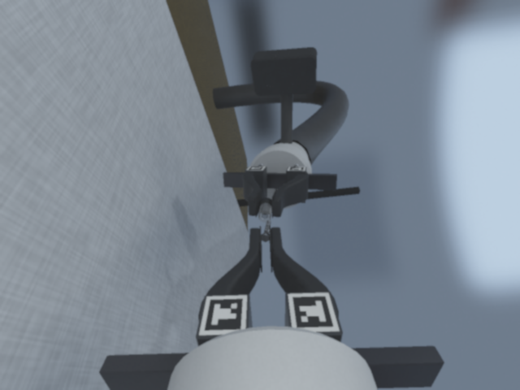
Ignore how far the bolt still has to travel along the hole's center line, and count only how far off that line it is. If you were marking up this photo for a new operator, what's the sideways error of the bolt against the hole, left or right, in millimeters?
Right, 3.0 mm
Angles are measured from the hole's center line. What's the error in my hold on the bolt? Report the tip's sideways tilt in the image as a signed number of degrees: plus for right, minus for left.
3°
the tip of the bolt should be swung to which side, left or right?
left
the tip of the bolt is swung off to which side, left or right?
right
